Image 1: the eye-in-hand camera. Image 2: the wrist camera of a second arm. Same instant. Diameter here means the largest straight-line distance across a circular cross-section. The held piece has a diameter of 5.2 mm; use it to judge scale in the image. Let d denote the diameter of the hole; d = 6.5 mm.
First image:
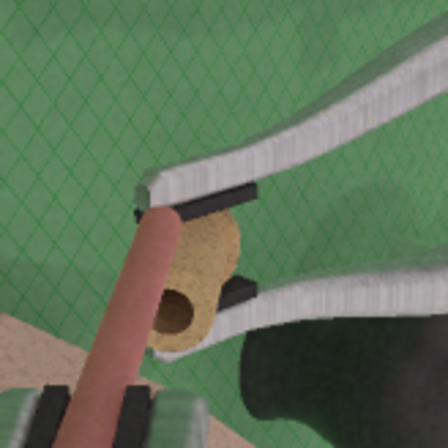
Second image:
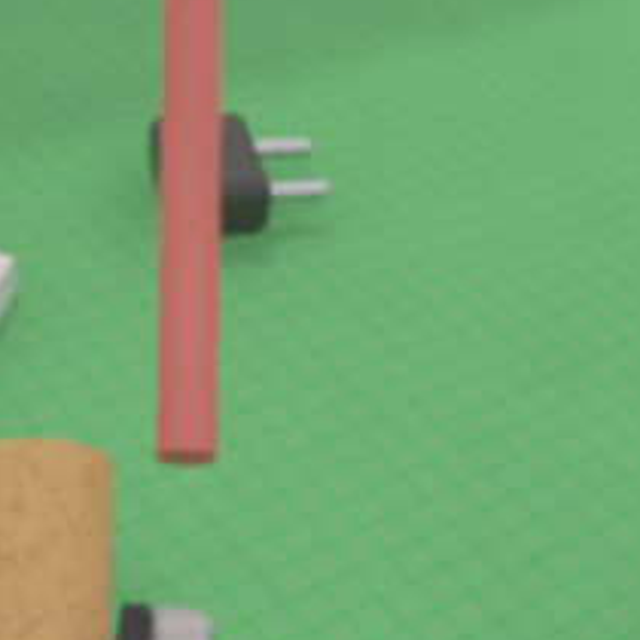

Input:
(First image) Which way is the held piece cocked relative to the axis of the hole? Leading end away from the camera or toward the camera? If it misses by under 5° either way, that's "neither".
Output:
neither
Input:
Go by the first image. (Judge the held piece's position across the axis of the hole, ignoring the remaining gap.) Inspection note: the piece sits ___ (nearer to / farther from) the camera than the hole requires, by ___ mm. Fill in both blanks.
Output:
Nearer to, 11 mm
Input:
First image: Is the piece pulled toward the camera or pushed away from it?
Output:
pulled
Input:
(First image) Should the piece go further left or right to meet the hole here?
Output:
right
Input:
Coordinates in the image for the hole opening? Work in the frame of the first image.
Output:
(168, 312)
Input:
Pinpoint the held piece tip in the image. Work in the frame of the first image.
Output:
(161, 225)
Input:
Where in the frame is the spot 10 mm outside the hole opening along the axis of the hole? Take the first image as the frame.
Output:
(158, 346)
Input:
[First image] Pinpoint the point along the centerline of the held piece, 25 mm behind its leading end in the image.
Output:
(132, 307)
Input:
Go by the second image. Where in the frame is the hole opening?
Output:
(41, 458)
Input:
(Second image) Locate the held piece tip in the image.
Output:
(186, 457)
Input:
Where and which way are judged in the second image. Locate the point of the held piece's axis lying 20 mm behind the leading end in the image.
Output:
(189, 236)
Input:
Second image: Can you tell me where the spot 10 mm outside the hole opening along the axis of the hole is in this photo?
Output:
(46, 344)
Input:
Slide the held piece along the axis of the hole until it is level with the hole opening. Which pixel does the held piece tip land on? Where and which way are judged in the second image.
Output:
(186, 459)
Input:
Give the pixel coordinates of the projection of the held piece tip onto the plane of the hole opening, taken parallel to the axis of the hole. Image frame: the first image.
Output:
(161, 224)
